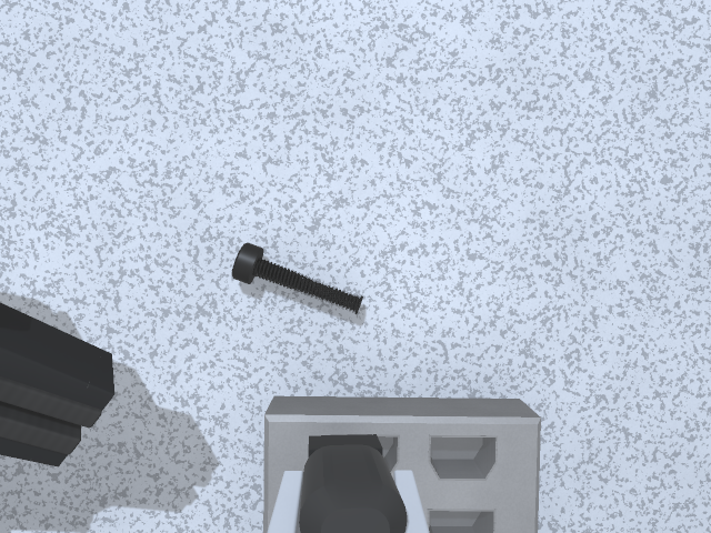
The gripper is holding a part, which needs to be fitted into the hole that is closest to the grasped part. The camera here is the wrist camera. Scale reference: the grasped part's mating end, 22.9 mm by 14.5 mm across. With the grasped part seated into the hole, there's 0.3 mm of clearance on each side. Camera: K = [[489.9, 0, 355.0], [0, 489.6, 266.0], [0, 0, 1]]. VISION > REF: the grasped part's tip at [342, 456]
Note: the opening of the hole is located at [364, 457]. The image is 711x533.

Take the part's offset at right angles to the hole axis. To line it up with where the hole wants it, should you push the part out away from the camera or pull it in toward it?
Push out

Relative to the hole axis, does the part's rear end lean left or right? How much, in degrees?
Right, 4°

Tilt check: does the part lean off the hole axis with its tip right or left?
Left

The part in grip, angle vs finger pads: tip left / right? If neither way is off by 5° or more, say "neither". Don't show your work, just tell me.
neither

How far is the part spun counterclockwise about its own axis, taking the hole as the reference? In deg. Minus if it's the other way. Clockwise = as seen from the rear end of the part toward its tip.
1

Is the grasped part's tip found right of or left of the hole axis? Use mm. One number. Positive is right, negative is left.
-7.6

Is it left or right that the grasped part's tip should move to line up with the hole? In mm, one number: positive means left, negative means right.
-7.6

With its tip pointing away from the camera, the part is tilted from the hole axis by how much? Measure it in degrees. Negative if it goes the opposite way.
7

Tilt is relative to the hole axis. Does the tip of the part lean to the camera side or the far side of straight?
It leans to the far side, by 7°.
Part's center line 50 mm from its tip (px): [353, 520]
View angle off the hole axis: 23°
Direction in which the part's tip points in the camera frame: [-0.08, 0.08, 0.99]
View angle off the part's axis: 17°
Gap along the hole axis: 10.6 mm
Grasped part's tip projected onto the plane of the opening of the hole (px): [343, 444]
